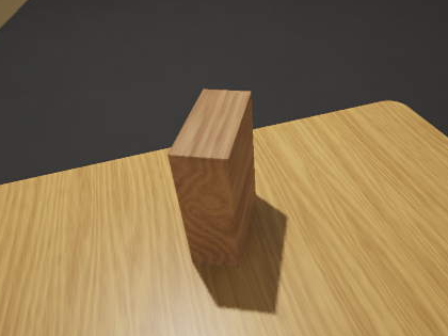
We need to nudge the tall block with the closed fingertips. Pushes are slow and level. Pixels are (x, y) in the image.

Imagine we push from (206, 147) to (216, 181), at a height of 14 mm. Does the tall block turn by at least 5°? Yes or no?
No
